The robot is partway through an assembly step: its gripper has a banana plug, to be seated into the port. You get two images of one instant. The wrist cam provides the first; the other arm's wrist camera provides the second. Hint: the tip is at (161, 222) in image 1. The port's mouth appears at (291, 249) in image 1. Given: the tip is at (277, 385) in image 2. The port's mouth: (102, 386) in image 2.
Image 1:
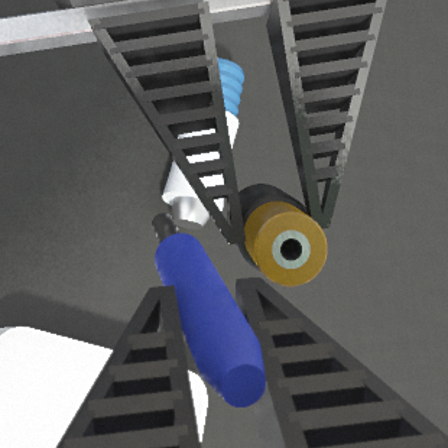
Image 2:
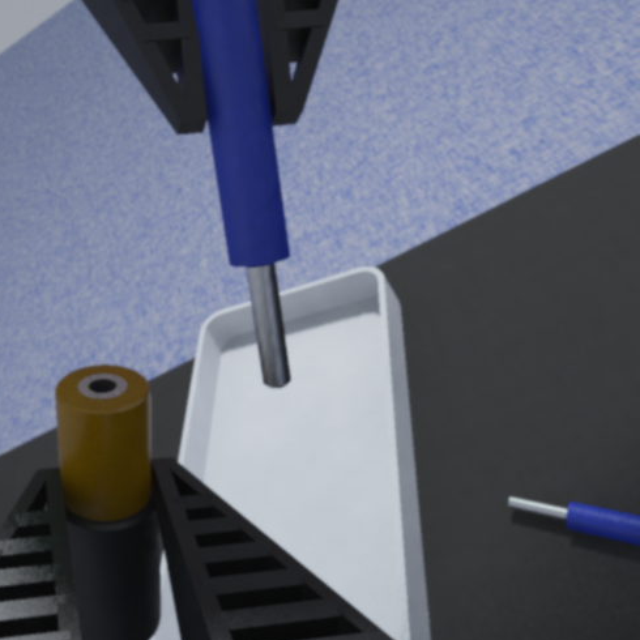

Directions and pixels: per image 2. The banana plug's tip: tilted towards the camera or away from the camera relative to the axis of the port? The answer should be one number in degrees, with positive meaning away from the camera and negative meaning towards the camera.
-10

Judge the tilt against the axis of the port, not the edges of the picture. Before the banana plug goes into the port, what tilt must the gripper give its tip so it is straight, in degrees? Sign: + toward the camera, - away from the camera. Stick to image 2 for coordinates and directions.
-10°

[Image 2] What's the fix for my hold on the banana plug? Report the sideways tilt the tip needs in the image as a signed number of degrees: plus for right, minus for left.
-10°

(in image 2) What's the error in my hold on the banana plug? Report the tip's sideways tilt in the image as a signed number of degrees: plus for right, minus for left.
10°

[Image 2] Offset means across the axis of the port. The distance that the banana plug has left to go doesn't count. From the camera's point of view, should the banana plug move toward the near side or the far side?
Toward the far side.

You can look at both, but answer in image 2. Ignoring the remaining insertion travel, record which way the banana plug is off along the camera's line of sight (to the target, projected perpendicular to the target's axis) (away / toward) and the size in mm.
Toward, 3.9 mm
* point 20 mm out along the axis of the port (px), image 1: (310, 270)
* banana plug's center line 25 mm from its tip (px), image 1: (187, 273)
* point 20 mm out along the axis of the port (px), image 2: (97, 260)
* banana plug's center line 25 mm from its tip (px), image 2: (252, 208)
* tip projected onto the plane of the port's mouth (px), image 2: (276, 404)
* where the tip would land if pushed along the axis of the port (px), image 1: (161, 219)
